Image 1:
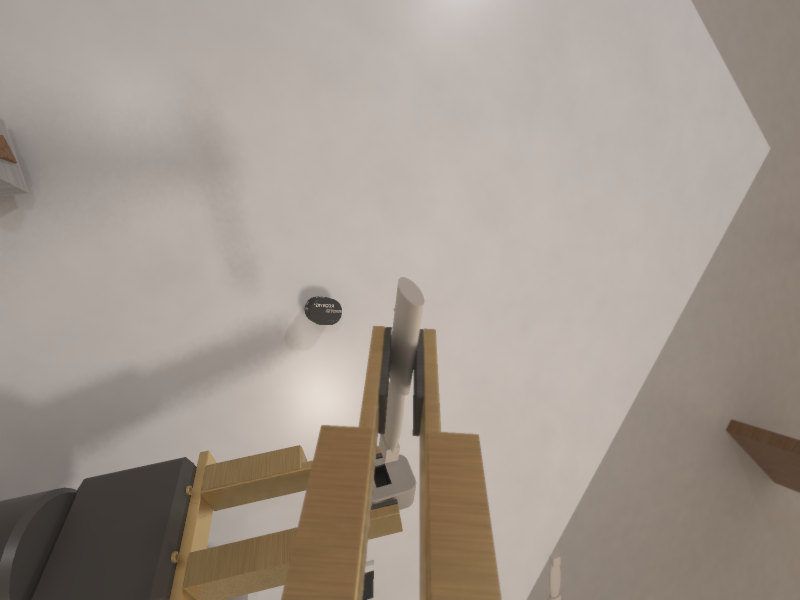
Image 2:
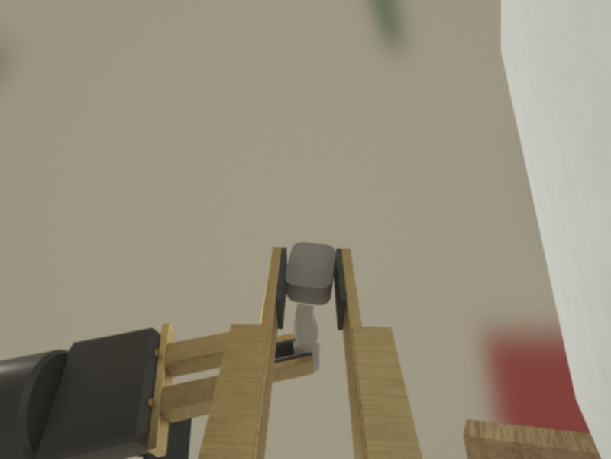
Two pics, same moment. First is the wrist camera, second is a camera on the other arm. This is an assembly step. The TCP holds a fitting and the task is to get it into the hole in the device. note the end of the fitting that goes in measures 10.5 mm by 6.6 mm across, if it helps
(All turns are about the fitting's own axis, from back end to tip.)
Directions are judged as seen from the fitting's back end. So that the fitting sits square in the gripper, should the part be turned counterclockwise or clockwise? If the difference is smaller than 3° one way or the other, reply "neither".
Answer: clockwise
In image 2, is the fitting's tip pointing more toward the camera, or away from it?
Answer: toward
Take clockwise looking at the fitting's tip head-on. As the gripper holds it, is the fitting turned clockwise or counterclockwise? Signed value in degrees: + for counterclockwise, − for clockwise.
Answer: -21
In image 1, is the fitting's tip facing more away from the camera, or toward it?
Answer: away
